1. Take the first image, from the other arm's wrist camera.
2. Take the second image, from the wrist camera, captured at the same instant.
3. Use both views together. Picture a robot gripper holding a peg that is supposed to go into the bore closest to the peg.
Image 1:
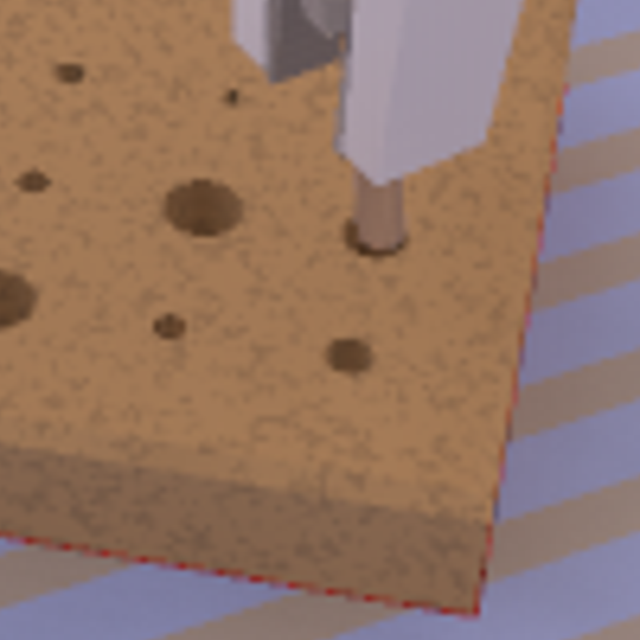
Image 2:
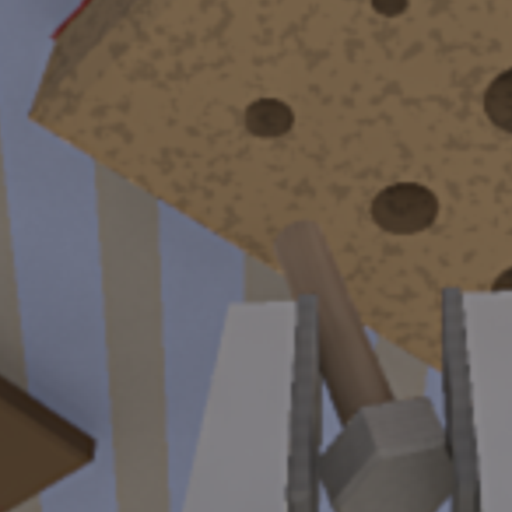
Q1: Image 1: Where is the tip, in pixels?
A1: (382, 240)
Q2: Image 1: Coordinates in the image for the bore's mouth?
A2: (348, 355)
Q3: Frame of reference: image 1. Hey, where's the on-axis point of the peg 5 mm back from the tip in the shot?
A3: (378, 194)
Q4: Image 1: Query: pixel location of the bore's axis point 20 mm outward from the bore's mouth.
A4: (367, 205)
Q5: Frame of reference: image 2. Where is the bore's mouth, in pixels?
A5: (268, 118)
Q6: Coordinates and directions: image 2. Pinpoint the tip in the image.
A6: (296, 235)
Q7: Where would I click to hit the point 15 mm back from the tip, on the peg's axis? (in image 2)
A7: (347, 360)
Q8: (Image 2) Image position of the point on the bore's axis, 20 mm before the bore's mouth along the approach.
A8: (253, 273)
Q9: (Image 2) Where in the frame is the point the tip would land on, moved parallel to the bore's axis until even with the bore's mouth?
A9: (301, 156)
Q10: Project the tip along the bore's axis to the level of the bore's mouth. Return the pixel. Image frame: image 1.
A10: (372, 320)
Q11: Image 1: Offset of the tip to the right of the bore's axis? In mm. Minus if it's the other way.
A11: 1.9
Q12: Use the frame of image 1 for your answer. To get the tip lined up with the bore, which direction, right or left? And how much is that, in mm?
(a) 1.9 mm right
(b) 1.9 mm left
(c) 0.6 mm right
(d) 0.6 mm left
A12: b
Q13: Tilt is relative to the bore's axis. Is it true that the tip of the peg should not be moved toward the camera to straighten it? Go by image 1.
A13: Yes
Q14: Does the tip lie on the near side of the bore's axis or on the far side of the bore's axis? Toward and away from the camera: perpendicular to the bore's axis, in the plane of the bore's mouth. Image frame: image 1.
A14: Far side
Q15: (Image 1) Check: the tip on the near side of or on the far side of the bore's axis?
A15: Far side
